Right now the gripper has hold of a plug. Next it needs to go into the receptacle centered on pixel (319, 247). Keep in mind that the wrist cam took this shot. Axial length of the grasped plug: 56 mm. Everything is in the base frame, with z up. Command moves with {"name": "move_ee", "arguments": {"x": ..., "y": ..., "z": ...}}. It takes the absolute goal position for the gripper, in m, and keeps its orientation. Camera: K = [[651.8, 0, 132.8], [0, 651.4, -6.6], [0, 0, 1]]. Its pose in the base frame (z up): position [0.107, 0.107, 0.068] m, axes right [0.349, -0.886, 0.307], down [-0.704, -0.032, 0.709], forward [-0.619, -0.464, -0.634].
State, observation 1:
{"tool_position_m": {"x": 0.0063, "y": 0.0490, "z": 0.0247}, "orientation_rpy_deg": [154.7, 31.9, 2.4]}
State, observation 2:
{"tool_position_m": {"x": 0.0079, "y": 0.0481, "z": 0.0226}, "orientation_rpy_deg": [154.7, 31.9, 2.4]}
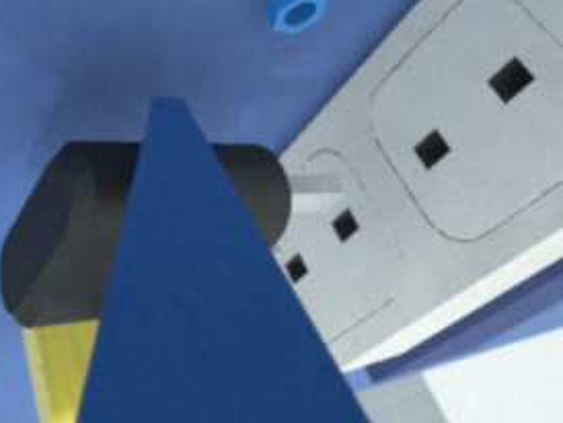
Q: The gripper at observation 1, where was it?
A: {"x": 0.0063, "y": 0.0490, "z": 0.0247}
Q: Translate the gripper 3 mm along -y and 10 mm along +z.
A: {"name": "move_ee", "arguments": {"x": 0.0079, "y": 0.0451, "z": 0.0326}}
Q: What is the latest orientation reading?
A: [154.7, 31.9, 2.4]
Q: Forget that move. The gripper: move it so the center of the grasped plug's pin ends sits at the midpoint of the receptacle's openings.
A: {"name": "move_ee", "arguments": {"x": -0.0149, "y": 0.0256, "z": 0.0201}}
